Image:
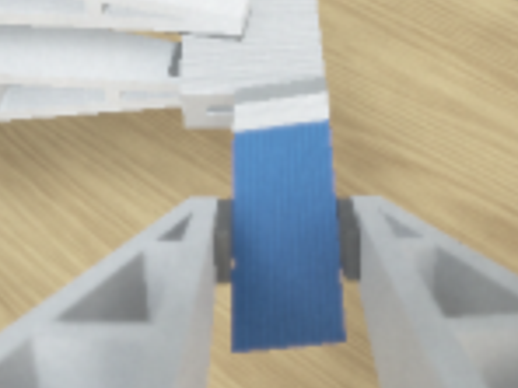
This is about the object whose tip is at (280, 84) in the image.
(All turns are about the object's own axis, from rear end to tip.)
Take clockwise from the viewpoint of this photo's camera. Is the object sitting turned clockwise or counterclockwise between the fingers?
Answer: Counterclockwise
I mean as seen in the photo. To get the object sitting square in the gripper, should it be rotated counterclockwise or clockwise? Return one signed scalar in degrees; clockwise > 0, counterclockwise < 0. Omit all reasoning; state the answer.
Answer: 11
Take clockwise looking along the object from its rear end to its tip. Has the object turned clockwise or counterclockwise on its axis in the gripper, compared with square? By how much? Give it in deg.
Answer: 11° counterclockwise
